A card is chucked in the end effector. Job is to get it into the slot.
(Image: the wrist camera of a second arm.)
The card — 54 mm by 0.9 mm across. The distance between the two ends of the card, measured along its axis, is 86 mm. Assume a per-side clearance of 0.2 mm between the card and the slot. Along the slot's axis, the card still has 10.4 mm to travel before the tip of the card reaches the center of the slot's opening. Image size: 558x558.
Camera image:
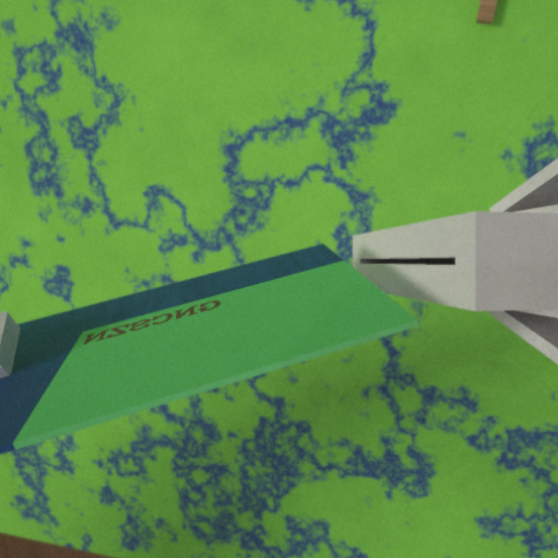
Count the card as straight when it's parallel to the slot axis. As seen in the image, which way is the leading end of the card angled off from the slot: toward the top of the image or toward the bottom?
top

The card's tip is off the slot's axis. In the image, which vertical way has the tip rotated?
Up

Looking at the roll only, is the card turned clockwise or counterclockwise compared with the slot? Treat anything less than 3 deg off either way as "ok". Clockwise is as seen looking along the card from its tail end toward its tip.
clockwise

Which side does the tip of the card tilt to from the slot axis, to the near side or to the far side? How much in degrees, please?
near side, 1 deg

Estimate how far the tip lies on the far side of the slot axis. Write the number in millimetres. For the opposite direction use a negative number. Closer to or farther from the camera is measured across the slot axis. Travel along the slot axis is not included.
-9

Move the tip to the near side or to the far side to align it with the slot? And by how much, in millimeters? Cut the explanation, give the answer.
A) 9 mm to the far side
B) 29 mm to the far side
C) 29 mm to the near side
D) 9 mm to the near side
A

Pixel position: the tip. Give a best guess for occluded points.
(358, 272)

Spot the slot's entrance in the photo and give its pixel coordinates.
(394, 261)

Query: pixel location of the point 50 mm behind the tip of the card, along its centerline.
(84, 349)

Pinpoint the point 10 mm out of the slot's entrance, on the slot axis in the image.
(348, 261)

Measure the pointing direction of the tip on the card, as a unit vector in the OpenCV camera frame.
[0.95, -0.26, 0.18]

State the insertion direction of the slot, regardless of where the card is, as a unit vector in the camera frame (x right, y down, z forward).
[0.98, 0.00, 0.20]

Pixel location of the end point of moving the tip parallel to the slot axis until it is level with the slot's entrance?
(410, 272)

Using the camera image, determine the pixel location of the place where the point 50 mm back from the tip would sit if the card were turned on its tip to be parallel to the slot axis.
(72, 274)
